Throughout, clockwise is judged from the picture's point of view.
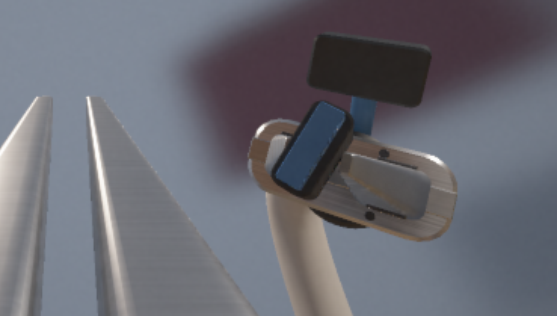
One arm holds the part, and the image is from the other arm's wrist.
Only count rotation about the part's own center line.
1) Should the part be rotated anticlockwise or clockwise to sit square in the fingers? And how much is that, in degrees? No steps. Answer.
Anticlockwise, 16°
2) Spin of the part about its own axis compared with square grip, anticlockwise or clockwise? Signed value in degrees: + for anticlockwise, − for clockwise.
-16
